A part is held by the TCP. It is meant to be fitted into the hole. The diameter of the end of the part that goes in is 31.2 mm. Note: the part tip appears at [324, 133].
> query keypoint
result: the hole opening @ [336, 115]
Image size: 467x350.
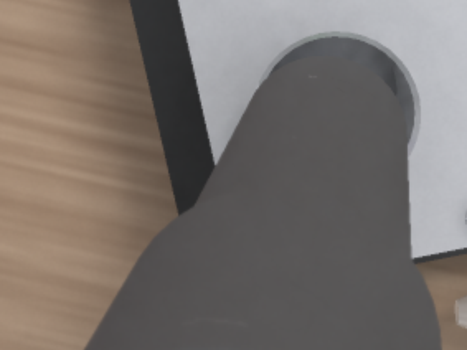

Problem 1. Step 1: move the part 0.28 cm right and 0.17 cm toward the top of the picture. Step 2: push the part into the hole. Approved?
No. Tilt the part's tail end 6° right and 5° toward the top of the picture, pivoting on its tip. Then make that move, and push it straight in.
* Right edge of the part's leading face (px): [396, 136]
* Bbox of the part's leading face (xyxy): [254, 64, 396, 201]
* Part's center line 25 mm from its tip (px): [316, 170]
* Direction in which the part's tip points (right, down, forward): [0.16, -0.21, 0.97]

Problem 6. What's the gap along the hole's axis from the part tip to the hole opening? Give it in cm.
Unclear when looking along the axis: roughly 0.50 to 3.00 cm. A look from the side would help.
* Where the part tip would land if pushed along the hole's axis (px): [321, 123]
